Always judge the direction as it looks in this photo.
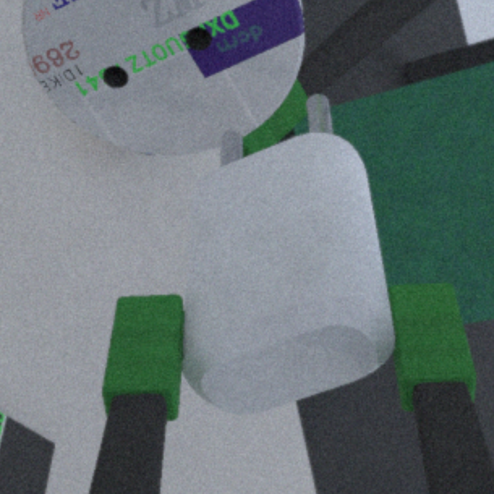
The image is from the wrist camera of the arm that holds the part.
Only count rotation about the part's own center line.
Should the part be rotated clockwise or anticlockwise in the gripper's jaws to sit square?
clockwise
